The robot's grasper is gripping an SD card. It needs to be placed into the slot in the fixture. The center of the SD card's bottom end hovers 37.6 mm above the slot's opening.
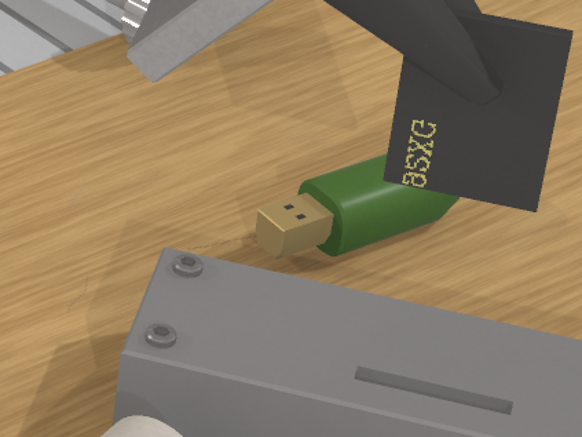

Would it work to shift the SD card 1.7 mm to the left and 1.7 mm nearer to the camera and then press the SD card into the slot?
Not yet. That move goes the wrong way. Move the SD card 1.7 mm to the right and 1.7 mm nearer to the camera. Then guide it straight in.
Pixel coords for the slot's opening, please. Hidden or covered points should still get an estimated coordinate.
(433, 390)
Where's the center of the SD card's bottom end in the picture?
(459, 193)
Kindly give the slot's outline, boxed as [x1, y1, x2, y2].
[353, 365, 513, 415]
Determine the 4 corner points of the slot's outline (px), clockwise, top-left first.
(357, 365), (513, 401), (510, 415), (353, 378)
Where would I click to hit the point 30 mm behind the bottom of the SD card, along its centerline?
(490, 29)
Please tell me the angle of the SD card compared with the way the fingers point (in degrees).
48 degrees
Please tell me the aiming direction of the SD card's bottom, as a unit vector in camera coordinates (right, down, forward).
[-0.04, 0.87, 0.50]
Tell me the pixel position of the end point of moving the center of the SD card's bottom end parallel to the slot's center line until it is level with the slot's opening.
(423, 381)
